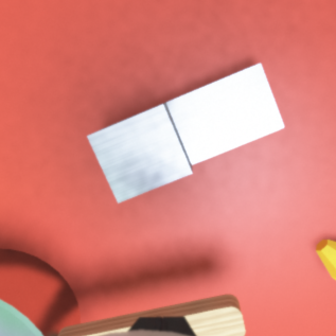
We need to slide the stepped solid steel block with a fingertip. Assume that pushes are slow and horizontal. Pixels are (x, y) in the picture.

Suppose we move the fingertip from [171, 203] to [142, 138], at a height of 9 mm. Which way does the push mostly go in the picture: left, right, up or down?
up

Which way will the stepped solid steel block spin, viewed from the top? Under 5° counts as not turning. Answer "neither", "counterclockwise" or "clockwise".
clockwise
